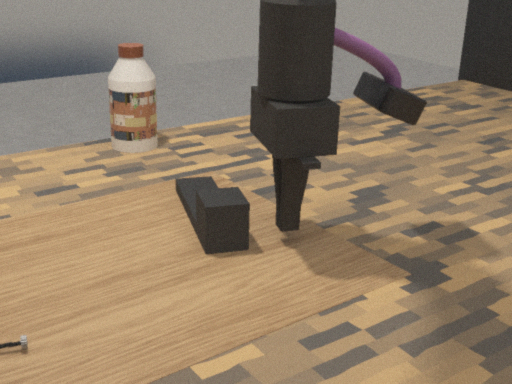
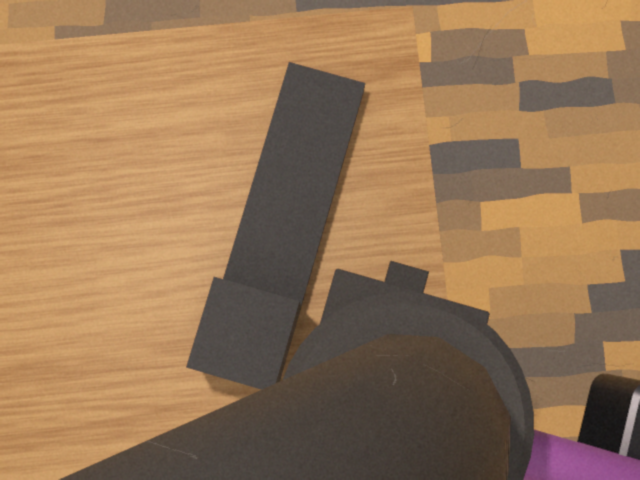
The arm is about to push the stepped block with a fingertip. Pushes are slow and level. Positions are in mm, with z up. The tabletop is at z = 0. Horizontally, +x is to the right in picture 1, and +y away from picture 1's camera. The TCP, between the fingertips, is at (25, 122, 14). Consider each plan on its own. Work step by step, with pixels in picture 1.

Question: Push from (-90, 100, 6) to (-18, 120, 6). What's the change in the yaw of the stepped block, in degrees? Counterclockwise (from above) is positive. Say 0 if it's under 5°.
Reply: Center of mass: (213, 211)
Path: (155, 242) to (238, 234)
Looking along the push, its line passes 35 mm right of the center of mass.
Pushing on the right turns it counterclockwise.
Answer: 29

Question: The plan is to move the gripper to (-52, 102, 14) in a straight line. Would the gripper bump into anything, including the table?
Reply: Path of the gripper's tip: (287, 227) to (199, 234)
Height above the table: 14 mm to 14 mm
After 30 mm, a finger hits the stepped block at (243, 194).
Answer: Yes.

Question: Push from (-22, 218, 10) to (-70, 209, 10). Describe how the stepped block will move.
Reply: Center of mass: (213, 211)
Path: (237, 189) to (189, 192)
Looking along the push, its line passes 64 mm right of the center of mass.
Pushing on the right turns it counterclockwise.
Answer: It slides, and turns counterclockwise by about 25° (seen from above).

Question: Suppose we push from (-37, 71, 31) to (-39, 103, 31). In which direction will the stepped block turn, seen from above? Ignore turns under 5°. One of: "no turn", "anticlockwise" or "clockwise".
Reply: Center of mass: (213, 211)
Path: (215, 231) to (214, 216)
The line of the push goes through the center of mass.
That leaves almost no lever to turn it.
Answer: no turn

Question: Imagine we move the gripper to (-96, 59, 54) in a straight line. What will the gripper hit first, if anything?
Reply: Path of the gripper's tip: (287, 227) to (139, 210)
Height above the table: 14 mm to 54 mm
After 31 mm, a finger hits the stepped block at (246, 198).
Answer: The stepped block

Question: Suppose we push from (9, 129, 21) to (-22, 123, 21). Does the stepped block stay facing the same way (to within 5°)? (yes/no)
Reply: Center of mass: (213, 211)
Path: (269, 216) to (234, 218)
Looking along the push, its line passes 30 mm left of the center of mass.
Pushing on the left turns it clockwise.
Answer: no
